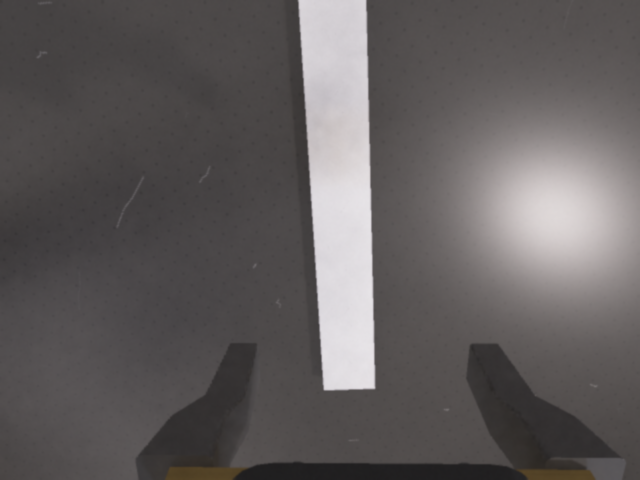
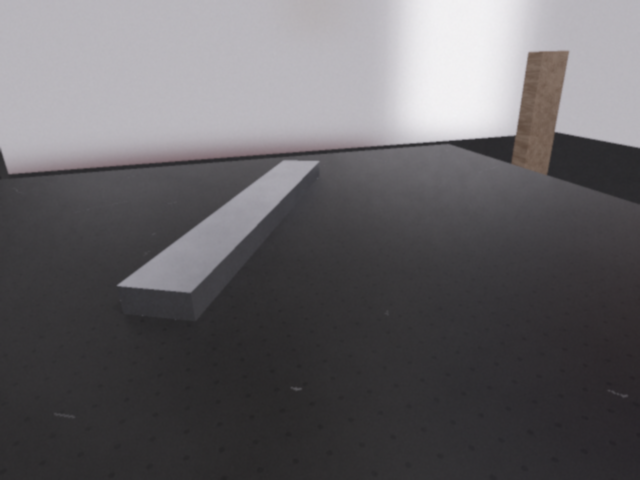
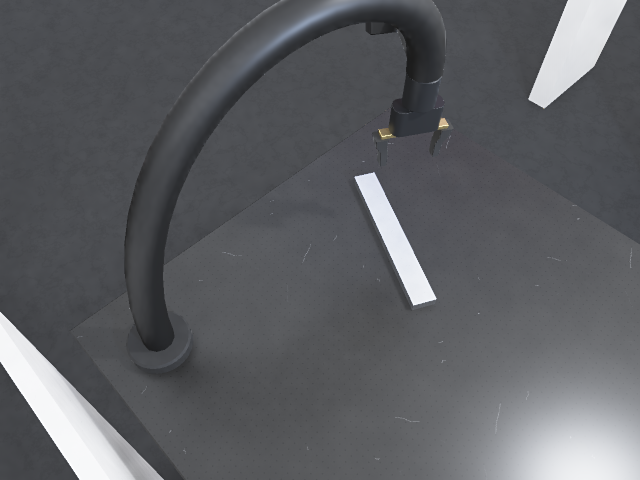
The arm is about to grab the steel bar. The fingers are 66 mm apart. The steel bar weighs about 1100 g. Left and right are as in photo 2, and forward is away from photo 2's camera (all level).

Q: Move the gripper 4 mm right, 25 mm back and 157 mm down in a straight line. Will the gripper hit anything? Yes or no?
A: No
